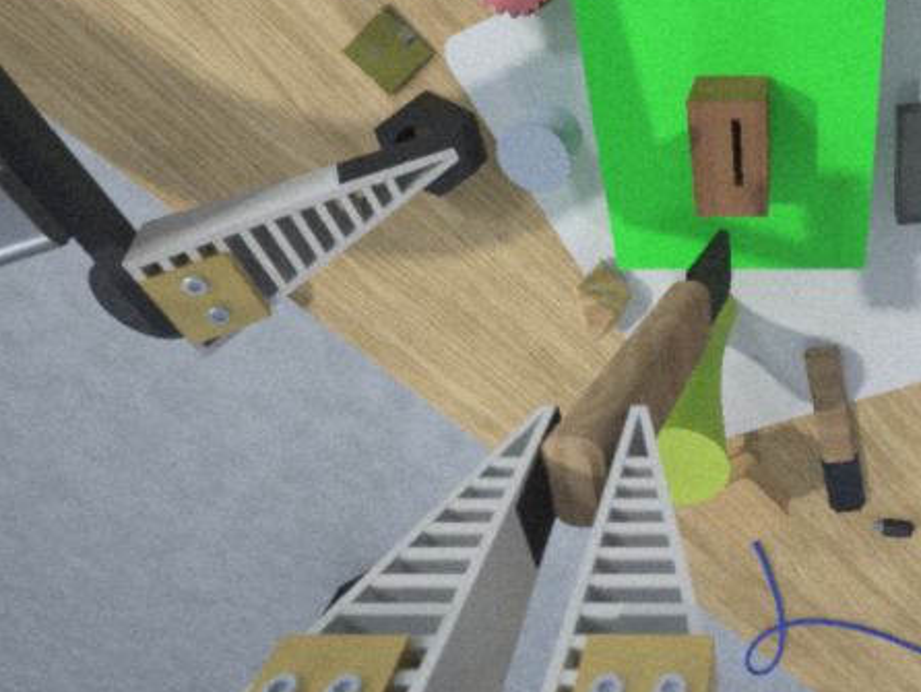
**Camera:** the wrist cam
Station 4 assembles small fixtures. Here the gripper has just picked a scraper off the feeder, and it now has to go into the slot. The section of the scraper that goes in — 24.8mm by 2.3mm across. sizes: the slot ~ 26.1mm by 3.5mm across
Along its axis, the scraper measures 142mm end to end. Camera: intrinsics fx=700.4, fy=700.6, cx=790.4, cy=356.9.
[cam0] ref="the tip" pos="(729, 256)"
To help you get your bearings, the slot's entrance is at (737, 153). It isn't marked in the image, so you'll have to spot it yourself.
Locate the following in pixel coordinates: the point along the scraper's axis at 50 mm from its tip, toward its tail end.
(695, 306)

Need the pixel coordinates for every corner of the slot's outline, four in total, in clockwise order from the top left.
(730, 119), (740, 119), (743, 186), (734, 186)

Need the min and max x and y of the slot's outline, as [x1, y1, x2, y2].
[730, 119, 743, 186]

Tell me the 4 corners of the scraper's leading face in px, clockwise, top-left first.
(726, 234), (729, 234), (732, 277), (729, 277)

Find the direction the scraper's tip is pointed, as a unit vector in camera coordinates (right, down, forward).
[0.13, -0.44, 0.89]

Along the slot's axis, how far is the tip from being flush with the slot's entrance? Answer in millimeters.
27.4 mm

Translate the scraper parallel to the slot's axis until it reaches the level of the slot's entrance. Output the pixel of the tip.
(734, 222)

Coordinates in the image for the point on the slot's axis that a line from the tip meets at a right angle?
(732, 183)

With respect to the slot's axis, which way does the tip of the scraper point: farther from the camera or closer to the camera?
farther

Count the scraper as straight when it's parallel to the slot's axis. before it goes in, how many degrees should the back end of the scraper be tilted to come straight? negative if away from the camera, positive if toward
-9.4°

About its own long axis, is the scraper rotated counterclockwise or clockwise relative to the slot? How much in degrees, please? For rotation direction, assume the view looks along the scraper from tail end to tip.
counterclockwise, 1.4°

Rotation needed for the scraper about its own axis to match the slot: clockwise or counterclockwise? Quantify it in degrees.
clockwise, 1.4°

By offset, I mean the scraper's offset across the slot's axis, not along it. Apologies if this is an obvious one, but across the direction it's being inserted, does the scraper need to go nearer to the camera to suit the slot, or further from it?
nearer

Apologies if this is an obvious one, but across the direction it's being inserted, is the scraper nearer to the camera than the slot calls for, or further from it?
further

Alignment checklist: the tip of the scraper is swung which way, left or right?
right
